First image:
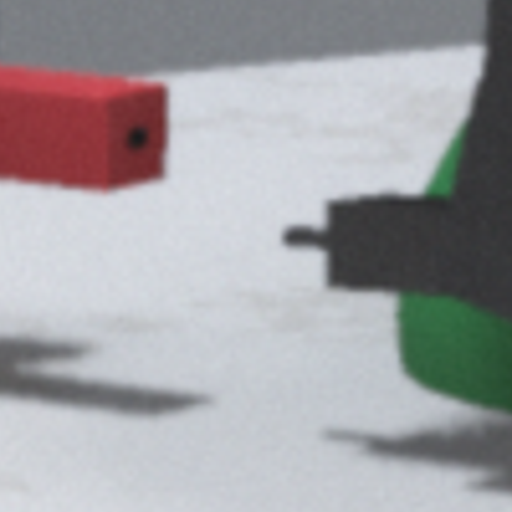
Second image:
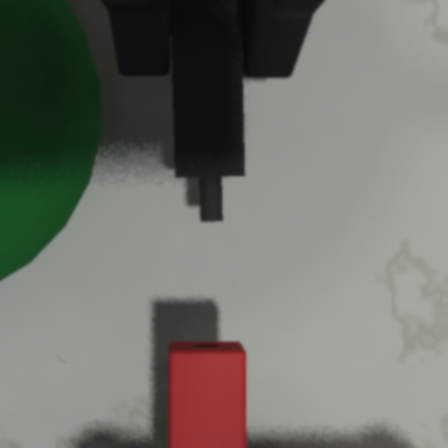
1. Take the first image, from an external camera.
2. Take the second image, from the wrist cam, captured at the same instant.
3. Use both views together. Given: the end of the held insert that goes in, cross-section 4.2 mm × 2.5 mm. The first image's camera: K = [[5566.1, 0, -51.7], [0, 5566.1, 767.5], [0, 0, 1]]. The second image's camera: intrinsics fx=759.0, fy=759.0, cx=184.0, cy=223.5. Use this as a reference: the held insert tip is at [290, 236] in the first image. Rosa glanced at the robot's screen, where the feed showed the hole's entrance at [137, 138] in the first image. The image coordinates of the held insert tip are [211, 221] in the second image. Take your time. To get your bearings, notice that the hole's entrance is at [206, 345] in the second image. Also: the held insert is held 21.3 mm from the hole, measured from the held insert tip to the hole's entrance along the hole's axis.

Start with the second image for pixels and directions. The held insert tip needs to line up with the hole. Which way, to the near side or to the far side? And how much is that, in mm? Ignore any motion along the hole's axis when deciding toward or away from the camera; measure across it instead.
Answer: 8.8 mm to the near side
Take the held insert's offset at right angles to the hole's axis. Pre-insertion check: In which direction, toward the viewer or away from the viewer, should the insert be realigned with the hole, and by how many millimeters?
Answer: Toward the viewer, 8.8 mm
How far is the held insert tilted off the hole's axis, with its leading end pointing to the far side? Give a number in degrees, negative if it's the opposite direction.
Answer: 3
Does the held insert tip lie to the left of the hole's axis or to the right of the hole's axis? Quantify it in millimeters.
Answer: 0.9 mm right
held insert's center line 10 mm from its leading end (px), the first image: [369, 241]
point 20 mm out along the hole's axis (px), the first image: [288, 154]
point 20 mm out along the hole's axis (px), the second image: [206, 228]
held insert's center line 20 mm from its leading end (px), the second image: [208, 111]
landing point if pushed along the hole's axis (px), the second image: [211, 338]
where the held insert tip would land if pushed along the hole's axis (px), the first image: [130, 217]
